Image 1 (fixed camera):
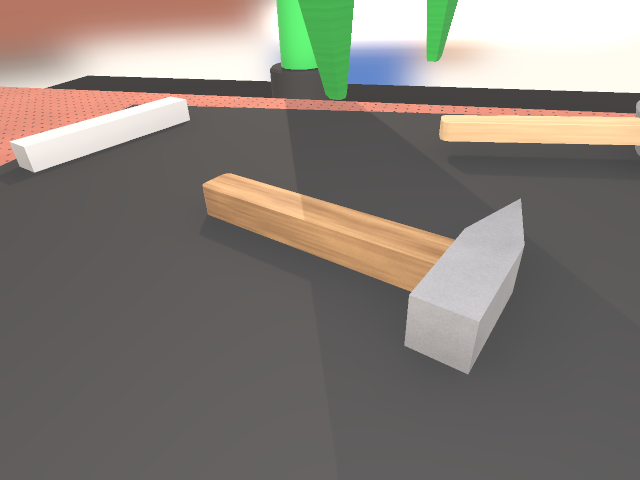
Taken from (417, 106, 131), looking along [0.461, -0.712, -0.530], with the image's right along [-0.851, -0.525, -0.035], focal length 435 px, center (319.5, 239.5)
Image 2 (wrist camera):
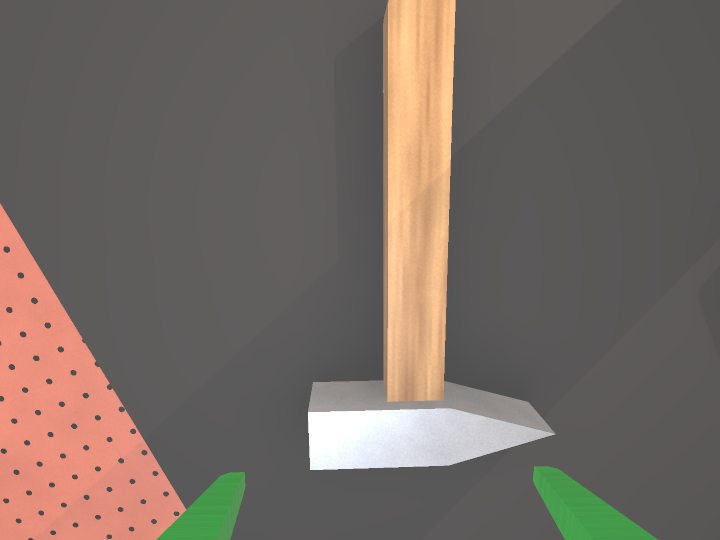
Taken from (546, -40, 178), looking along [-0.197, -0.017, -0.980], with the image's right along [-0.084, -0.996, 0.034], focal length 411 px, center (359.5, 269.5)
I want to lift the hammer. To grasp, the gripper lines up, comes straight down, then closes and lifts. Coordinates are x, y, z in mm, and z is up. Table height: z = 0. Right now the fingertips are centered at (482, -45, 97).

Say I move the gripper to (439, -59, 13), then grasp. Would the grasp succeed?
No.

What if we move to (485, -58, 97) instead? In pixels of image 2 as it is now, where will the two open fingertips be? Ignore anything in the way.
(302, 461) and (590, 456)

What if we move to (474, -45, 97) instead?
(249, 507) and (533, 500)
